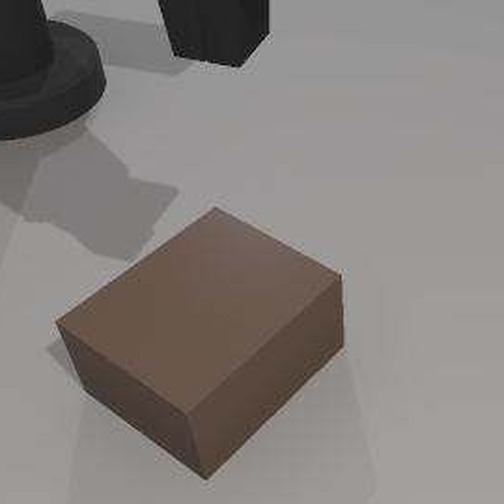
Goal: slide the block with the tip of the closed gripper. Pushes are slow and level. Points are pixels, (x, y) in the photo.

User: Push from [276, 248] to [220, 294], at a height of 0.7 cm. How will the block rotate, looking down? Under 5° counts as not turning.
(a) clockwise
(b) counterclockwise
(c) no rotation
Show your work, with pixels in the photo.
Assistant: In the photo, it goes mostly left.
The center of mass is at [211, 334]. Projected to the push's height, it's at [215, 355].
The push's line passes above the center of mass.
Pushing left, above the center of mass, turns it counterclockwise.
Answer: b
